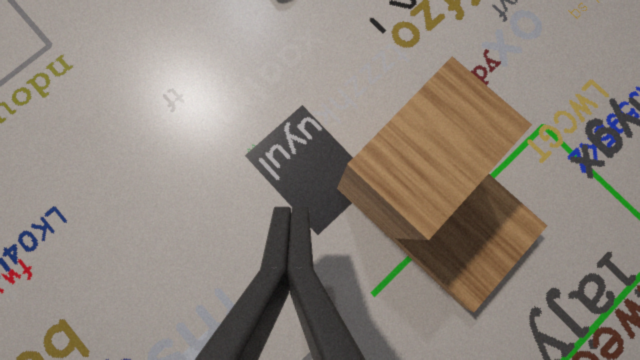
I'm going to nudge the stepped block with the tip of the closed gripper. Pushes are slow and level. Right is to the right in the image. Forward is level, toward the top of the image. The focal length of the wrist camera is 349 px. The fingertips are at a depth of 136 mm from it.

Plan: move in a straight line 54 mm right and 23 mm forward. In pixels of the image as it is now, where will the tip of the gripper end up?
(427, 163)

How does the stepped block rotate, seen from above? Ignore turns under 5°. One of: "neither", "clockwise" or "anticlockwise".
clockwise

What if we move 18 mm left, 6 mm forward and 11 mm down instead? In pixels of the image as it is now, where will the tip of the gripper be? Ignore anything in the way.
(251, 207)
